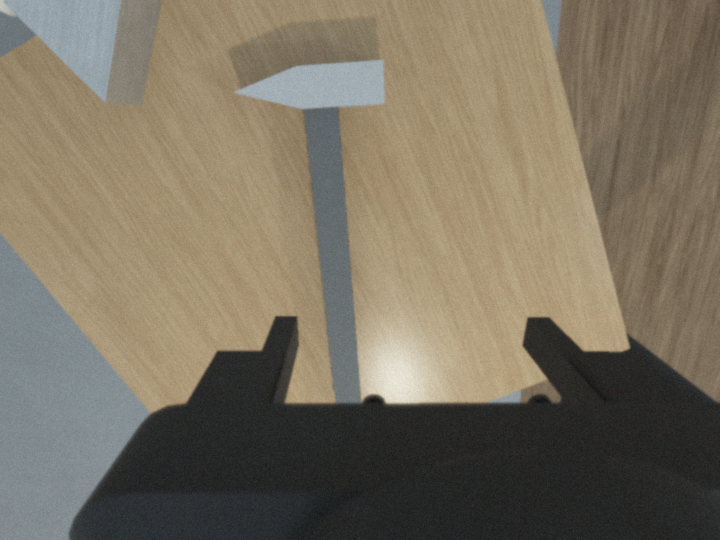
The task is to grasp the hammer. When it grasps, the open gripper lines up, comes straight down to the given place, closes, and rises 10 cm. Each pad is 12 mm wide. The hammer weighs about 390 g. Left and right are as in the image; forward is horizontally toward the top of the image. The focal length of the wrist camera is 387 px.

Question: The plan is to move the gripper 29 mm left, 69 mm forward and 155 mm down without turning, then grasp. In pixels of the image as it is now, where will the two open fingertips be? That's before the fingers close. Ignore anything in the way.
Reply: [279, 123] and [399, 125]

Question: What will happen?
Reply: It's held firmly, and lifts cleanly.

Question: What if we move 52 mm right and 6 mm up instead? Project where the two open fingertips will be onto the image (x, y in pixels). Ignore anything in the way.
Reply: [448, 335] and [677, 335]

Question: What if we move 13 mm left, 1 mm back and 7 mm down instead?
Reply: [267, 322] and [481, 323]
